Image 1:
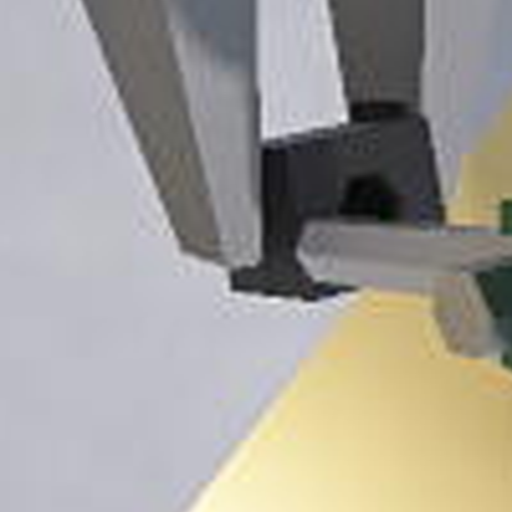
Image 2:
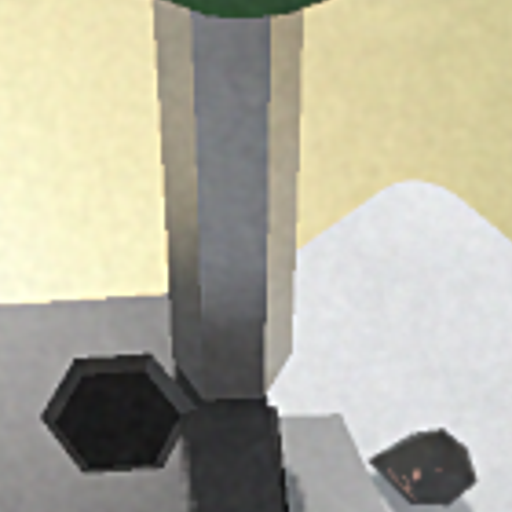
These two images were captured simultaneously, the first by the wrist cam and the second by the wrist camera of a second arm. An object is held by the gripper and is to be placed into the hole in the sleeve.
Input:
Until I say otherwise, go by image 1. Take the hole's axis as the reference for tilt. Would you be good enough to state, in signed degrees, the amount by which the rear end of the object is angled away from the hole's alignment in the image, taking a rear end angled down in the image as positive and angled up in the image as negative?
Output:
+1.7°
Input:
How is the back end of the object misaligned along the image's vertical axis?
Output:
Tilted down
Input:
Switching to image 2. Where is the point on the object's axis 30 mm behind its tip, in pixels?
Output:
(228, 34)
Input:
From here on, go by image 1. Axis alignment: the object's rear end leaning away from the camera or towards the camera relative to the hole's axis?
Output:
away
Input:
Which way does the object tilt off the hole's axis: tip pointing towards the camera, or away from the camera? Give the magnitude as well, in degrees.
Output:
towards, 3.5°
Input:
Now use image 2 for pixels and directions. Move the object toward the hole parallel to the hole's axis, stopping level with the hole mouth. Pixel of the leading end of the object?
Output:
(231, 362)
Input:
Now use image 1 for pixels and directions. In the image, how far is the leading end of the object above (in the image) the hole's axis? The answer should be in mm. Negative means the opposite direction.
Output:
-5.1
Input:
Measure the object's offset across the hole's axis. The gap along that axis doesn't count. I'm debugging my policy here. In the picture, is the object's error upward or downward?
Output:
Downward
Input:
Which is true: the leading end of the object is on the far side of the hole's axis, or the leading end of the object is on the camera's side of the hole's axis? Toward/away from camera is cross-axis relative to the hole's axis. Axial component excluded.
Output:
camera's side
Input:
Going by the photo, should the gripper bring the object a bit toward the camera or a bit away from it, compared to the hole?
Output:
A bit away from the camera, 6.8 mm.
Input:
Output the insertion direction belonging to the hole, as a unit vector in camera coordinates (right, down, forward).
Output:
[-0.56, 0.03, 0.83]
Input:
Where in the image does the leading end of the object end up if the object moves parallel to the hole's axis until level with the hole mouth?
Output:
(321, 247)
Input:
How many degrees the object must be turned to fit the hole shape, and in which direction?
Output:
4.6° counterclockwise
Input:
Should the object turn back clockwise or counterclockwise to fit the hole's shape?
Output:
counterclockwise
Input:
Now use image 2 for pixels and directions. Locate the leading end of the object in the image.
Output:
(231, 359)
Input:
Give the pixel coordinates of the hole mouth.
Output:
(117, 412)
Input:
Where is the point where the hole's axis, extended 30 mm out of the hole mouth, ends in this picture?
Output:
(118, 108)
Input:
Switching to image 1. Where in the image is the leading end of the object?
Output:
(322, 247)
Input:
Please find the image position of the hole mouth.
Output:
(373, 205)
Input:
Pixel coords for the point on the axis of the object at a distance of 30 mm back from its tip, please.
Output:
(483, 264)
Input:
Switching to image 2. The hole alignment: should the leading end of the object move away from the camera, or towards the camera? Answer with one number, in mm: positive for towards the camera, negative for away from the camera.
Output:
4.3
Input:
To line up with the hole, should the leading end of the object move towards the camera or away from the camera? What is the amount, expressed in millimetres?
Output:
towards, 4.3 mm
